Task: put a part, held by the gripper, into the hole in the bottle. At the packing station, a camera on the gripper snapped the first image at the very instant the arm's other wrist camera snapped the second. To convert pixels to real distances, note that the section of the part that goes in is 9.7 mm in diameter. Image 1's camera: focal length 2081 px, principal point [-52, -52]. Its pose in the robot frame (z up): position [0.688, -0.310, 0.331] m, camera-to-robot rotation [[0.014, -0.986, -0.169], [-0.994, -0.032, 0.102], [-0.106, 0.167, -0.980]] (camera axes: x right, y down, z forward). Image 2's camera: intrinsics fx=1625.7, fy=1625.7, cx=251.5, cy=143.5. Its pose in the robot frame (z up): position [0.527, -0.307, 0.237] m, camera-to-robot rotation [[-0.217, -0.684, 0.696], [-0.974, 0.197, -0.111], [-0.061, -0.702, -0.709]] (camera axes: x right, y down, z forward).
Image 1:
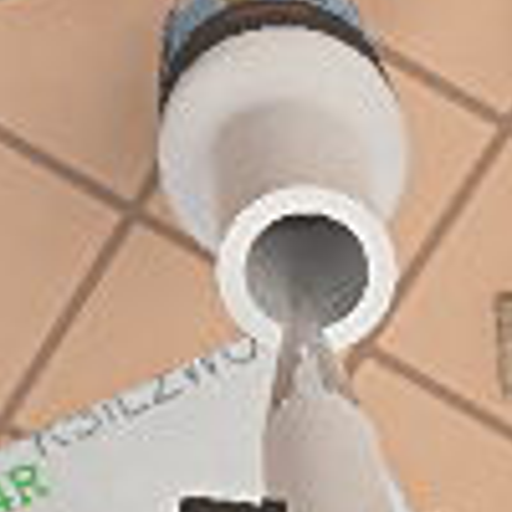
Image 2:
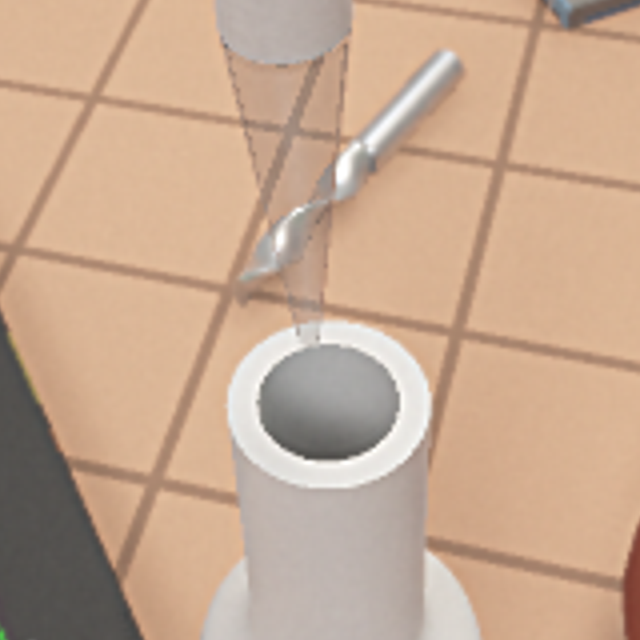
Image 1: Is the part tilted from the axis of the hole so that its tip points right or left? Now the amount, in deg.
1° right
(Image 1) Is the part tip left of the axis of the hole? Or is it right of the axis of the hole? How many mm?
1.4 mm left
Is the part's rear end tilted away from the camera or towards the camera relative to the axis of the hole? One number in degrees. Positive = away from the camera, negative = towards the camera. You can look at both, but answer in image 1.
0
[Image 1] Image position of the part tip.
[298, 300]
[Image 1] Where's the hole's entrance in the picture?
[306, 271]
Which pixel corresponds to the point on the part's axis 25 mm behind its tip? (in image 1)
[311, 390]
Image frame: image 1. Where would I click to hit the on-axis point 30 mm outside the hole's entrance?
[326, 372]
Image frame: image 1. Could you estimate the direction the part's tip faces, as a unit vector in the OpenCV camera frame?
[0.12, -0.17, 0.98]
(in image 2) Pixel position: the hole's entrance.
[328, 401]
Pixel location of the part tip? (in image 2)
[308, 339]
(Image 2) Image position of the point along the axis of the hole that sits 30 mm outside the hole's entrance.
[317, 182]
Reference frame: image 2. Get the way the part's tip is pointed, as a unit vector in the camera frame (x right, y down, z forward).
[0.07, 0.70, 0.71]
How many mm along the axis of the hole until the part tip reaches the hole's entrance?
9.9 mm
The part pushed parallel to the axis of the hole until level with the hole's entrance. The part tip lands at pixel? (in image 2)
[312, 404]
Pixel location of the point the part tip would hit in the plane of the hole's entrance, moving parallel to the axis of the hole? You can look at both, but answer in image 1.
[292, 270]
